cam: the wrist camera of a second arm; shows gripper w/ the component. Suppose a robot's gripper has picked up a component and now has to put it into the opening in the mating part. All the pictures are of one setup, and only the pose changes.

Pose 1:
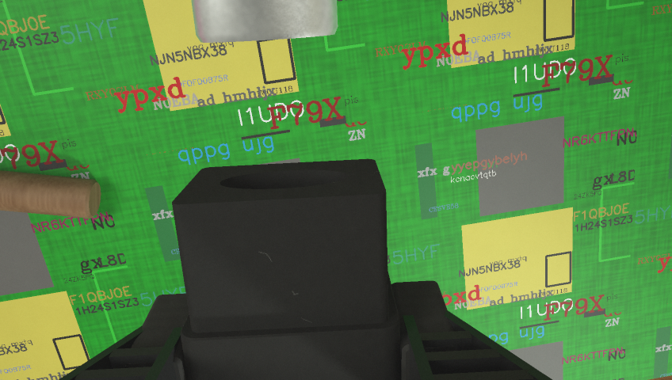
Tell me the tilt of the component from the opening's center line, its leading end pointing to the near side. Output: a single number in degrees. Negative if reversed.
-2
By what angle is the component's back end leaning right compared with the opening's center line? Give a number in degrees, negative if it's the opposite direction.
0
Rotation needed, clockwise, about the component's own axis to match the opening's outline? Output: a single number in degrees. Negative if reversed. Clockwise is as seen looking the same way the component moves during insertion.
+13
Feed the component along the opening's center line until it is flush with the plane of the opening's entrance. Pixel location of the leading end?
(281, 182)
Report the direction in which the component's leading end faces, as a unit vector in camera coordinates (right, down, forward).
[0.05, 0.94, 0.34]

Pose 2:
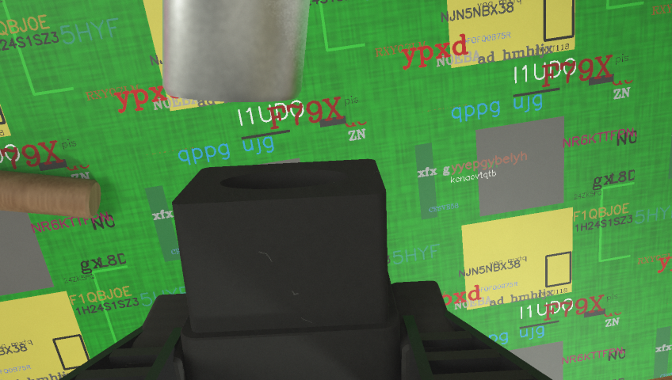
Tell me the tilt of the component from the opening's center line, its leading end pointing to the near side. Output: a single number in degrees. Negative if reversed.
-5
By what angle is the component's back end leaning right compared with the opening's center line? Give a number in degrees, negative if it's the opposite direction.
+9
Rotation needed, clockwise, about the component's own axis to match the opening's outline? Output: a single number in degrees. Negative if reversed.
+30
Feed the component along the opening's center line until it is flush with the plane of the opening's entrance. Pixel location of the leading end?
(246, 190)
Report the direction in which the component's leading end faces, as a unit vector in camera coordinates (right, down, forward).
[-0.12, 0.93, 0.36]

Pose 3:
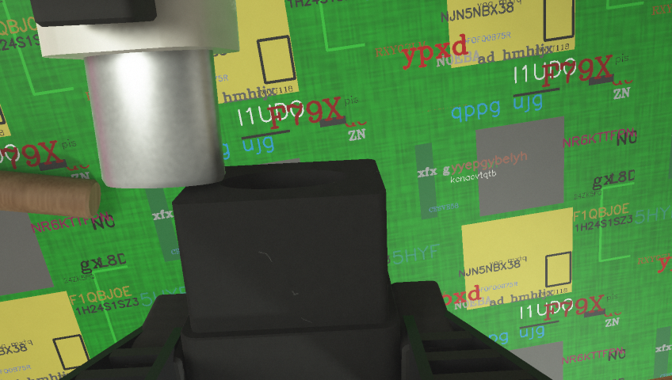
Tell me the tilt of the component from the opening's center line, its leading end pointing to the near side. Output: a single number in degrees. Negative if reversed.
+5
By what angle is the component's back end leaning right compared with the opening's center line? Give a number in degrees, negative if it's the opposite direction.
+1
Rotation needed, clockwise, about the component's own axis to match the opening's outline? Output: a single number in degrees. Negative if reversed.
-9
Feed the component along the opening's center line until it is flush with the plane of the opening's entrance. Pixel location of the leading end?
(164, 185)
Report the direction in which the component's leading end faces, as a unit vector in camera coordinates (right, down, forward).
[0.05, 0.98, 0.21]

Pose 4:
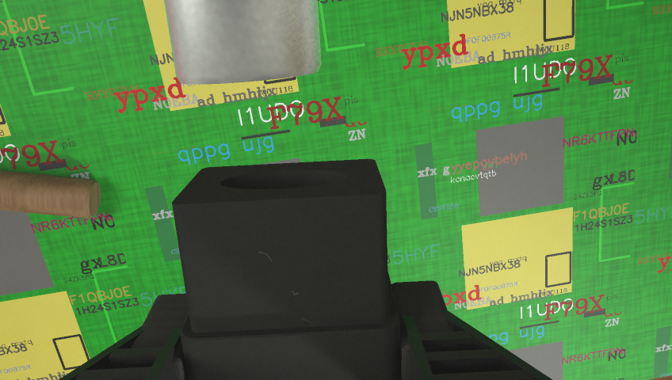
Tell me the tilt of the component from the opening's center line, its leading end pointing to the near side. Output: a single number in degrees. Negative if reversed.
-3
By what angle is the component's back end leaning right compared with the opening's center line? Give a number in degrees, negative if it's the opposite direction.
0
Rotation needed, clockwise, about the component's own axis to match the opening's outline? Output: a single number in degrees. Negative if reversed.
+15
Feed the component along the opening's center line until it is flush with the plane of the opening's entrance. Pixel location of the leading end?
(262, 189)
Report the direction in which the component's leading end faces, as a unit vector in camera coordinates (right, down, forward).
[0.05, 0.93, 0.35]
